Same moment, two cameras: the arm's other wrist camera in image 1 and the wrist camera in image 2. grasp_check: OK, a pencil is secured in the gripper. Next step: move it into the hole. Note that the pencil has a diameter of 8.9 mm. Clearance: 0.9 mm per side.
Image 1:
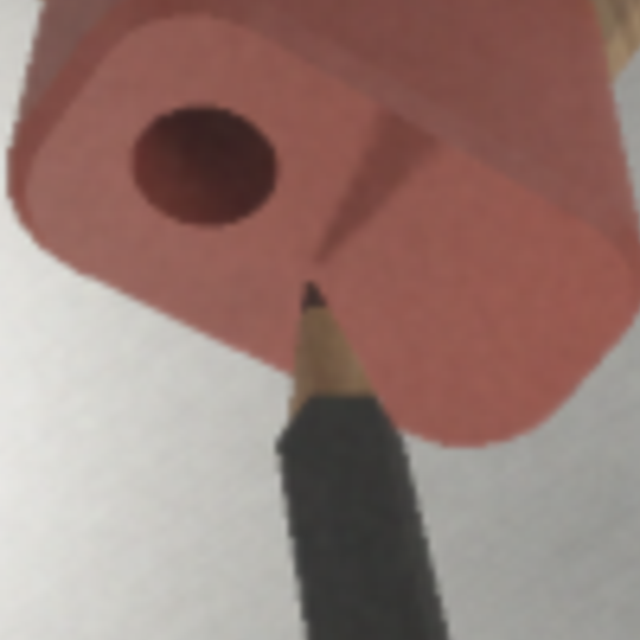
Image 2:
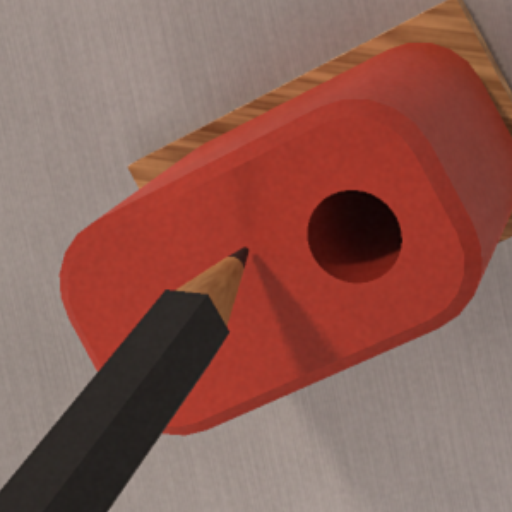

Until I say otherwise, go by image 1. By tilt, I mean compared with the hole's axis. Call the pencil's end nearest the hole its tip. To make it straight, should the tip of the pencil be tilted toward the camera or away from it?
The tip should be tilted 2° toward the camera.
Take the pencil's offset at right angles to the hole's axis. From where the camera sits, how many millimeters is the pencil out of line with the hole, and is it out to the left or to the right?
8 mm, to the right
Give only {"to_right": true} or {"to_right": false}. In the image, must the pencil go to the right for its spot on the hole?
{"to_right": false}
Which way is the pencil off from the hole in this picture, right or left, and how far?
Right, 8 mm
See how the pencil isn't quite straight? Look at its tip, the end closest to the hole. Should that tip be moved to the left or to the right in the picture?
Right
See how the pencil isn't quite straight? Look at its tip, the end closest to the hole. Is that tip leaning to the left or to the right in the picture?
Left
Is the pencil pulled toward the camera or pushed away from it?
pushed
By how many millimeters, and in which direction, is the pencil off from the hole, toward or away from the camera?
9 mm away from the camera
